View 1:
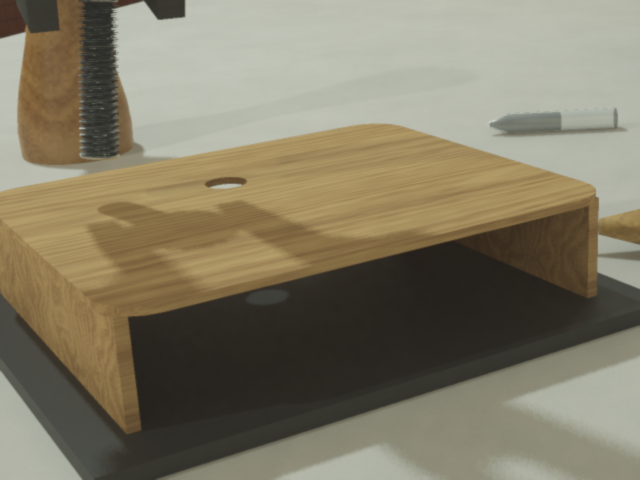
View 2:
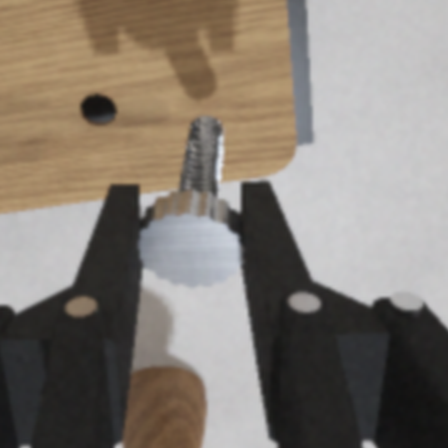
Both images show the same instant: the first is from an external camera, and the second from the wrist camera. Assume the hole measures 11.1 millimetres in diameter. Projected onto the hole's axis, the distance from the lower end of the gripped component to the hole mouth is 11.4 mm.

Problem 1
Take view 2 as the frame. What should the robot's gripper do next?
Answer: Swing the gripped component's tail end 6° to the right and 4° nearer to the camera, pivoting on its leading end. Shift the gripped component 31 mm to the left and 4 mm further from the camera. Then guide it straight in.
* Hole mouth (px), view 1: (225, 182)
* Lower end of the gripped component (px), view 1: (99, 157)
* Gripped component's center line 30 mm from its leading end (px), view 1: (98, 33)
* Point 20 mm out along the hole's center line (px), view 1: (219, 106)
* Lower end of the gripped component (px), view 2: (206, 129)
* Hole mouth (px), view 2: (98, 110)
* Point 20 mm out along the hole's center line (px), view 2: (90, 149)
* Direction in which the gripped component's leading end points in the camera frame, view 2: [0.11, -0.64, 0.76]
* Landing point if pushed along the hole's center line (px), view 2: (205, 107)
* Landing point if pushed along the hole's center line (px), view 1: (105, 201)
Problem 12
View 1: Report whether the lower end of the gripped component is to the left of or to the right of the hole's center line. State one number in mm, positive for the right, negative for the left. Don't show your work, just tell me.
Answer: -31
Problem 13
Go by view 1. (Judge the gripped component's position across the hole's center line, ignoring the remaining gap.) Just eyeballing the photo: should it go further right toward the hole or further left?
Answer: It should go further right.
